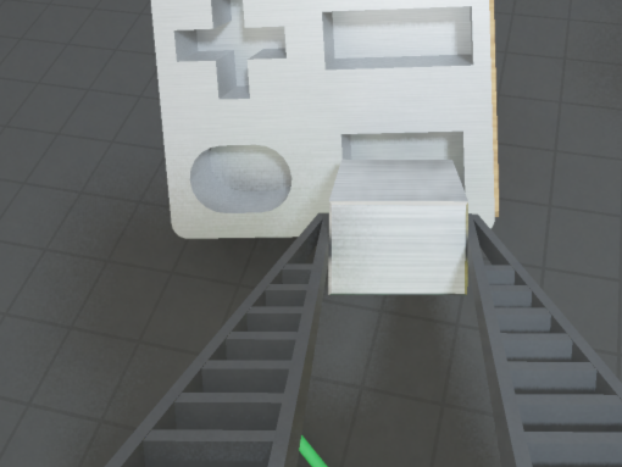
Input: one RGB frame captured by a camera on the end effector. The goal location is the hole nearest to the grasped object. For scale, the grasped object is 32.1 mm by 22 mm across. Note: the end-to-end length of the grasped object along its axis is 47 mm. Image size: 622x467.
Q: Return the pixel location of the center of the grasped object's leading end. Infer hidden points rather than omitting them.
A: (396, 196)

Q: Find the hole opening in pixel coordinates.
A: (403, 175)

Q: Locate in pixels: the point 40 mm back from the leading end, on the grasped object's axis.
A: (398, 239)

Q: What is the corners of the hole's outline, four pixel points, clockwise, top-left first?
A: (341, 134), (463, 131), (465, 217), (345, 219)

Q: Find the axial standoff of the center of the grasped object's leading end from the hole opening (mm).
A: 12.2 mm

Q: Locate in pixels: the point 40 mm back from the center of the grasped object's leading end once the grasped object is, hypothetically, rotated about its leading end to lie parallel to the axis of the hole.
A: (386, 254)

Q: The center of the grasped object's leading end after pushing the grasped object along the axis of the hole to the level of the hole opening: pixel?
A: (399, 182)

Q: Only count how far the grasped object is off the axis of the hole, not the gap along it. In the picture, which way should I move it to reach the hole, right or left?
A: right

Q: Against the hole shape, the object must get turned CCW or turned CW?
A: CCW

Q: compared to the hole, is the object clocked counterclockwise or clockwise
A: clockwise

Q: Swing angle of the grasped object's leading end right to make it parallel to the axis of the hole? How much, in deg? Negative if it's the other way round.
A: 3.2

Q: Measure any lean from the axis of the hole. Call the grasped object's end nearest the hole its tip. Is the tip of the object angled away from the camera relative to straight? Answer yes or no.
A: yes

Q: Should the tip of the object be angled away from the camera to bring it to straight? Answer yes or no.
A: no

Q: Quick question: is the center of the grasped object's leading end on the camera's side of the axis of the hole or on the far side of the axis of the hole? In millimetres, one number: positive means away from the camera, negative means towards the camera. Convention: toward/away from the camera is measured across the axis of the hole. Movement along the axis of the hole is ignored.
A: 2.4
